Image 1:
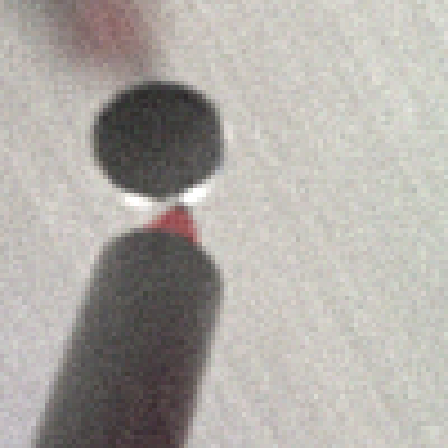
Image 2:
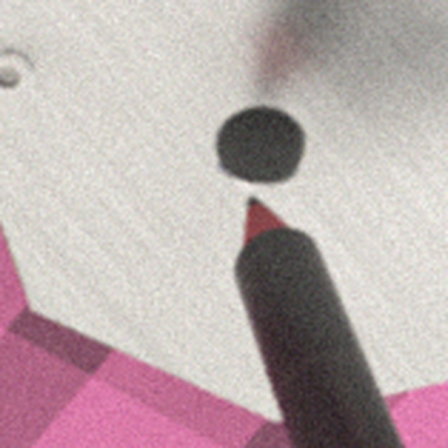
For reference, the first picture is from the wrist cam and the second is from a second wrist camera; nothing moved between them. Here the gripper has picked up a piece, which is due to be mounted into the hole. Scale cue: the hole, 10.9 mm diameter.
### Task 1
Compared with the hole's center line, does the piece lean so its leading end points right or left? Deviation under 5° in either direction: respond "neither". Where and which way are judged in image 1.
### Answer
right

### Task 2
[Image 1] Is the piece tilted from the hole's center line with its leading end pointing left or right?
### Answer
right

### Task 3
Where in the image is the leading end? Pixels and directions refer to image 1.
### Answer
(181,205)

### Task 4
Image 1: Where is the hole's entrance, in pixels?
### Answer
(158,143)

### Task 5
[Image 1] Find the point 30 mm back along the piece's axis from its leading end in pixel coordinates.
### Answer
(128,380)

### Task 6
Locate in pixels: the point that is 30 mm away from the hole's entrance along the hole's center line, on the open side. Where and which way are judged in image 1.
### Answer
(194,310)

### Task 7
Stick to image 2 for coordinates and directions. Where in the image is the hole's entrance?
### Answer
(260,147)

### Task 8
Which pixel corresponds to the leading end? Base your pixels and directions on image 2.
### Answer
(251,198)

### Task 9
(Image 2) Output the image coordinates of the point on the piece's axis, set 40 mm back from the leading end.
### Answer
(329,400)

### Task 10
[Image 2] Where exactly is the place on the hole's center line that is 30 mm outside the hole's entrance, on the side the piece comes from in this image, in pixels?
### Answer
(254,284)

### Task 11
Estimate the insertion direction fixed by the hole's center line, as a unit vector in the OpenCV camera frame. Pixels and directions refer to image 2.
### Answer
[-0.13, -0.37, 0.92]

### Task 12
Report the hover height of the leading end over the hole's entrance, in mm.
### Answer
12.0 mm

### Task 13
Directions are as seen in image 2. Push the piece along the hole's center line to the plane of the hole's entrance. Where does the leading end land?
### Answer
(254,148)

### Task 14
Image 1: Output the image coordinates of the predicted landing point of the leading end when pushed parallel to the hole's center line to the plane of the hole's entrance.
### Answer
(168,143)
